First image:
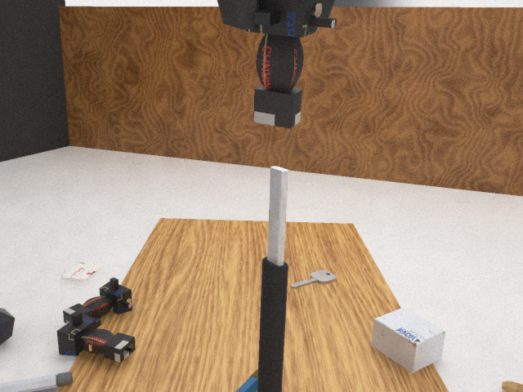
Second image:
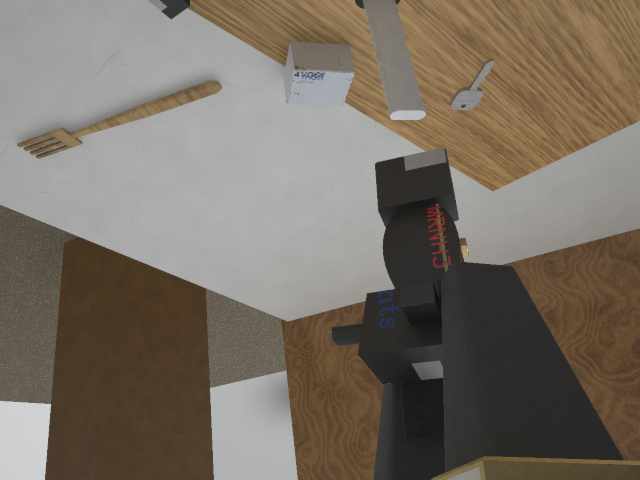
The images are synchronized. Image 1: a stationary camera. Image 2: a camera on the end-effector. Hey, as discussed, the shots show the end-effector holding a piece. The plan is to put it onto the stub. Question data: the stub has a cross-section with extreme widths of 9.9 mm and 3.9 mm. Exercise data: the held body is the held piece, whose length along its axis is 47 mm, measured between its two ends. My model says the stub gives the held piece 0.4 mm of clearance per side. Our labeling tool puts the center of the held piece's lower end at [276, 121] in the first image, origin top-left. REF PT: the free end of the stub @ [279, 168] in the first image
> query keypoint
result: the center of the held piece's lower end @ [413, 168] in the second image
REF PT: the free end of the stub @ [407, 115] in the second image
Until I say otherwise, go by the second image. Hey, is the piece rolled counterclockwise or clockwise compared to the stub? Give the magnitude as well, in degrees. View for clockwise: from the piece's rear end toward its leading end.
counterclockwise, 28.5°

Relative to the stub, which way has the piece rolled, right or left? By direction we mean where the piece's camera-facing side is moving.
left

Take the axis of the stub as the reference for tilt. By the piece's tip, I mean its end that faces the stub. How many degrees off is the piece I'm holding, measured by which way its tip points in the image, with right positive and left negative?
5.1°

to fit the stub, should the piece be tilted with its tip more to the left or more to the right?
left

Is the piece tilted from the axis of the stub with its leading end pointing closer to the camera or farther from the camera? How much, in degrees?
farther, 9.9°

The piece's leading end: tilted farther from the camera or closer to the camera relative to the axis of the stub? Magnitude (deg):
farther, 9.9°

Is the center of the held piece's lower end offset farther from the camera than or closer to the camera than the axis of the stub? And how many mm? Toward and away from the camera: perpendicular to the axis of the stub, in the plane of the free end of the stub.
closer, 9 mm

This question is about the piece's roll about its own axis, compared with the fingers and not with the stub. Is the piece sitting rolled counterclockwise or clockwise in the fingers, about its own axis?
counterclockwise
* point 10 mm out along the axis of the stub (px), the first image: [280, 145]
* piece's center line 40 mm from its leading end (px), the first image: [282, 15]
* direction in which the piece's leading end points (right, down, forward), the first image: [-0.03, 0.89, 0.46]
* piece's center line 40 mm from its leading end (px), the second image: [432, 328]
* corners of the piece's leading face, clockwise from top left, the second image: [374, 162], [445, 145], [451, 174], [384, 188]
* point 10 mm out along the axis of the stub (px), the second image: [415, 146]
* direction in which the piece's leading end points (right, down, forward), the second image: [0.00, -0.84, 0.54]
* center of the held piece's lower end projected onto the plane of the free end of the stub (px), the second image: [395, 97]
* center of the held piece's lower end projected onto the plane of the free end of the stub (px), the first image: [274, 173]
